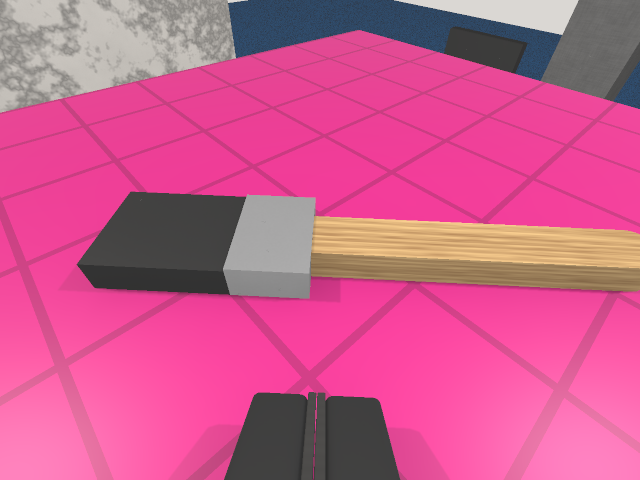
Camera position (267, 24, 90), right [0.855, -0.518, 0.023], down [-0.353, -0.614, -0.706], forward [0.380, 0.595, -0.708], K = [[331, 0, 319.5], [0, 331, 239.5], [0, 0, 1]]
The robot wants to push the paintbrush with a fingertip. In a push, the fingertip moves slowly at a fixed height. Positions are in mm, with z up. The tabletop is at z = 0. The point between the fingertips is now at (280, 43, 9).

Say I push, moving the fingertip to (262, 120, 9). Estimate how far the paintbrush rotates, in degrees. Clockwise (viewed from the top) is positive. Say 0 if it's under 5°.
9

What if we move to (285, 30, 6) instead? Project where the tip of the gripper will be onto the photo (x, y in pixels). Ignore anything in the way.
(368, 471)

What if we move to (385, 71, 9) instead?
(509, 207)
